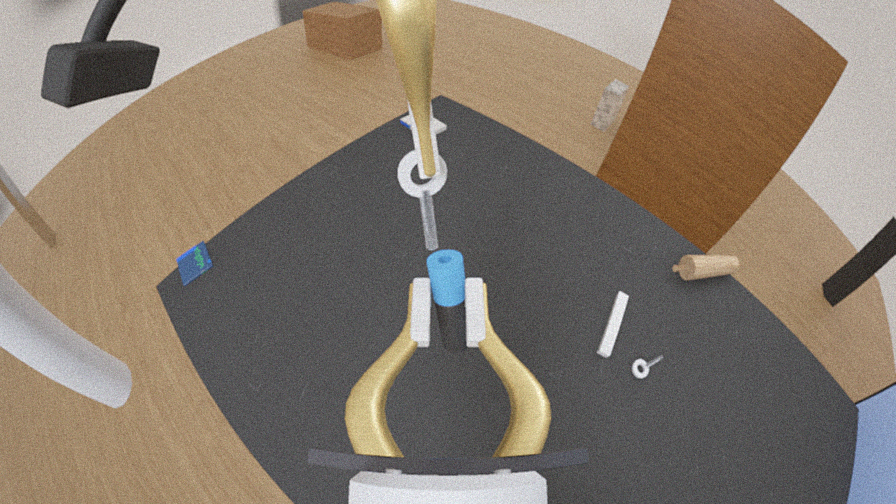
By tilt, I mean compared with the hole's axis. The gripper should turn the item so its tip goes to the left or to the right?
So the tip goes to the right.
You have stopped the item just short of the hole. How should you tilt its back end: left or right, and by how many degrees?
Left, 2°
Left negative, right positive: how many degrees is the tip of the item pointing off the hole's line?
-2°
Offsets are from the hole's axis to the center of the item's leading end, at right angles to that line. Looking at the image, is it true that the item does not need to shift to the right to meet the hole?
No
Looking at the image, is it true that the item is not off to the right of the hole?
Yes
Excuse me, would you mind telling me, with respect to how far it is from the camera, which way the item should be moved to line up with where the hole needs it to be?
Nearer the camera
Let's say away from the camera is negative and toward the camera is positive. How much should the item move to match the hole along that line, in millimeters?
+3.1 mm
